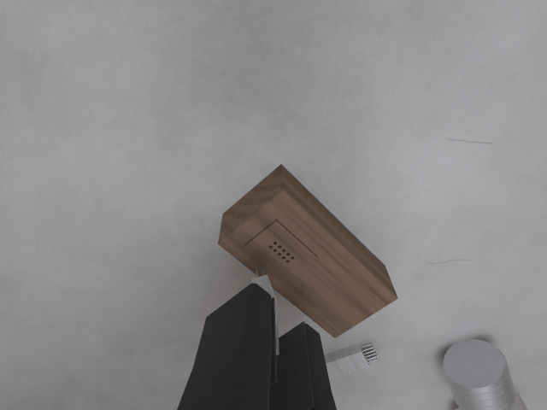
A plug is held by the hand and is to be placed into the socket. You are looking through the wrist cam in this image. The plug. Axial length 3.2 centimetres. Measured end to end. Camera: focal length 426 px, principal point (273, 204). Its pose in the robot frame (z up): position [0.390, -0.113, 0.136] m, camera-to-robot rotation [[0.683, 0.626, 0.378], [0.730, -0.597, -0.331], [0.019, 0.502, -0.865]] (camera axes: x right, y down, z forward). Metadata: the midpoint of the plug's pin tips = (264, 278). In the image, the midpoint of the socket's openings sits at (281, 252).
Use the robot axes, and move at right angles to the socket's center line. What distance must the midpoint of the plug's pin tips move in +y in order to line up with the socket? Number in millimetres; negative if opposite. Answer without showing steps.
9.7
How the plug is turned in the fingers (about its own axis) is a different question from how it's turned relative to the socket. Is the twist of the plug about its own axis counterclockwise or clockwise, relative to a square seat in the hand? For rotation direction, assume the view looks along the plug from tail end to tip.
Clockwise
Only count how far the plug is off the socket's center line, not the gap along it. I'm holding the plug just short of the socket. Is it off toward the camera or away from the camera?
It's off away from the camera.
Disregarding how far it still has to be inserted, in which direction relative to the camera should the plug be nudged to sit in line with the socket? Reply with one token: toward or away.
toward
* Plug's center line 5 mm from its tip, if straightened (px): (264, 287)
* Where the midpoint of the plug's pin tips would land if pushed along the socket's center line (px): (264, 266)
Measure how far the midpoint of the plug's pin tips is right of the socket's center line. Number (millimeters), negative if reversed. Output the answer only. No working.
-7.0
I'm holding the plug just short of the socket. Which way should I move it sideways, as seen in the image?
Right.
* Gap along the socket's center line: 8.1 mm
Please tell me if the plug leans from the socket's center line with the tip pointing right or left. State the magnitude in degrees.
0.0°
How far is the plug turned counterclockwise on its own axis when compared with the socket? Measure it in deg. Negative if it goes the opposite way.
-26.7
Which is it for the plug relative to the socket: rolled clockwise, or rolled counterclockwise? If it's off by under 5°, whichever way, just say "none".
Clockwise
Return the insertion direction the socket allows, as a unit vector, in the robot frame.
[0.00, 0.00, -1.00]
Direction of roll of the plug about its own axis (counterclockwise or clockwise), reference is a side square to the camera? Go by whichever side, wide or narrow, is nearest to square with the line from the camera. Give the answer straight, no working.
Counterclockwise
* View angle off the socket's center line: 36.6°
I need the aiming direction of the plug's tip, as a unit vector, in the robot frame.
[0.00, 0.00, -1.00]
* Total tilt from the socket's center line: 0.0°
